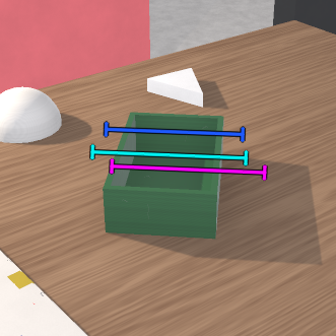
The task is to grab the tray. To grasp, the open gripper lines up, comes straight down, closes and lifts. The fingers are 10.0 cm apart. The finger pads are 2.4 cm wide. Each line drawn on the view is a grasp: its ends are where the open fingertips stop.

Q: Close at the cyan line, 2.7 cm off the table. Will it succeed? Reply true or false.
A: true
